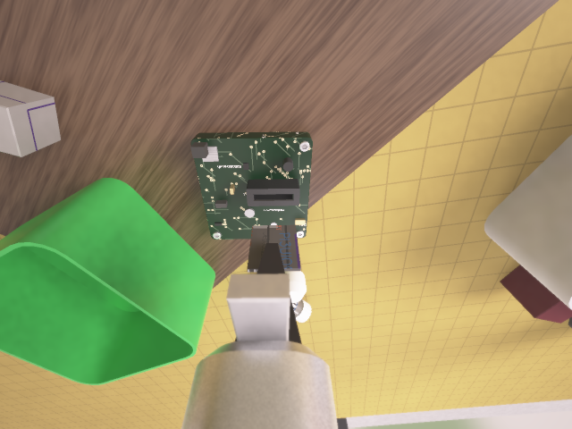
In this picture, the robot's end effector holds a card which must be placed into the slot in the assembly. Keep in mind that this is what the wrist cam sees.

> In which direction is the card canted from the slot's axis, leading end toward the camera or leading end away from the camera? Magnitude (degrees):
0°
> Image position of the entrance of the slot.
(273, 197)
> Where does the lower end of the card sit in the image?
(274, 226)
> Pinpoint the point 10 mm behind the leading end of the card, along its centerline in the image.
(274, 238)
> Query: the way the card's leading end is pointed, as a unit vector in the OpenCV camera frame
[-0.02, -0.56, 0.83]
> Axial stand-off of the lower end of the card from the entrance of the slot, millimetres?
32 mm
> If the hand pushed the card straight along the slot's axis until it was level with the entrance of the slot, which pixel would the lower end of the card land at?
(274, 196)
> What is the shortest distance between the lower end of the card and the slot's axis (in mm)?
1 mm
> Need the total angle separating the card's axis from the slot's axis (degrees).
0°
